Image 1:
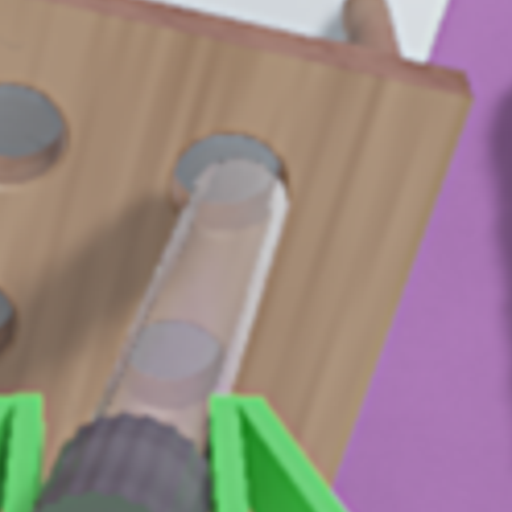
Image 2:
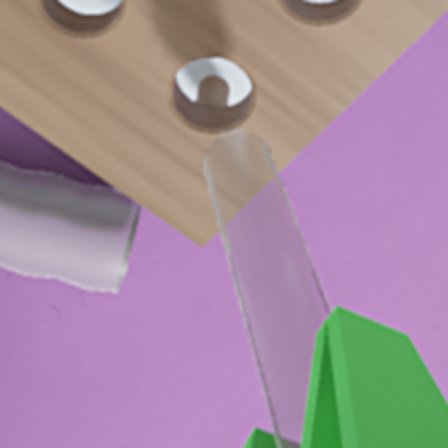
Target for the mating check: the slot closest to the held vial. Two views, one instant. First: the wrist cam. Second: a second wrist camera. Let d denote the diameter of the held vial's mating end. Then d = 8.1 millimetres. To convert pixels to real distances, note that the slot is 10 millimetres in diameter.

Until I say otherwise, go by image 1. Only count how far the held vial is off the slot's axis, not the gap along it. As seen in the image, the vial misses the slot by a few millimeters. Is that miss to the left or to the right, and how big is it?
To the right, 1 mm
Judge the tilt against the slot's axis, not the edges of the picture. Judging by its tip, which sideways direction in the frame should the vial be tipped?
Left
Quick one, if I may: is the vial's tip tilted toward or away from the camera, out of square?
Away
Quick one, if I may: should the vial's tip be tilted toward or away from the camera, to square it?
Toward
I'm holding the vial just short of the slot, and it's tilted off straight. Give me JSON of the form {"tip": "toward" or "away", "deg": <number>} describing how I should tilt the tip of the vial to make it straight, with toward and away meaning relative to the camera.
{"tip": "toward", "deg": 9.9}
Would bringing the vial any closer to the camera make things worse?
Yes
